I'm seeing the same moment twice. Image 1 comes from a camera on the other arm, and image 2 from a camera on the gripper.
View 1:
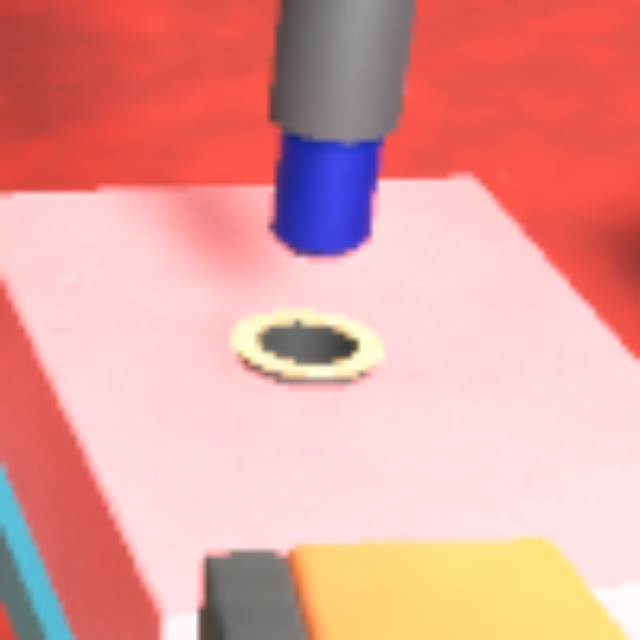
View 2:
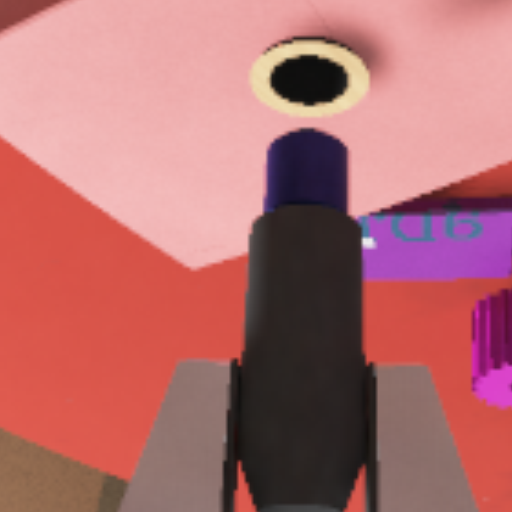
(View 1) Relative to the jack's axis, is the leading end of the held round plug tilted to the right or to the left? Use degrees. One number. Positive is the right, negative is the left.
0.0
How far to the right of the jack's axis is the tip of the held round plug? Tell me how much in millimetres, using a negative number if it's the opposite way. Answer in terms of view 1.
-0.1
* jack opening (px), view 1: (307, 343)
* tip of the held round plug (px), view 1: (318, 245)
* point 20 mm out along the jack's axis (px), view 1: (328, 167)
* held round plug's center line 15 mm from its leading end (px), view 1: (334, 108)
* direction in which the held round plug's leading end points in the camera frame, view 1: [-0.04, 0.80, 0.60]
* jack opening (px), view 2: (309, 80)
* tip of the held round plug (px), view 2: (308, 144)
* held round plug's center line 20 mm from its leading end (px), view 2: (305, 274)
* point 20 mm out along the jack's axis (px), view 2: (306, 198)
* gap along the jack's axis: 11.3 mm
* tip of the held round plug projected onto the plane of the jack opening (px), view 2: (309, 80)
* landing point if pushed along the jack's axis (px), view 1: (306, 343)
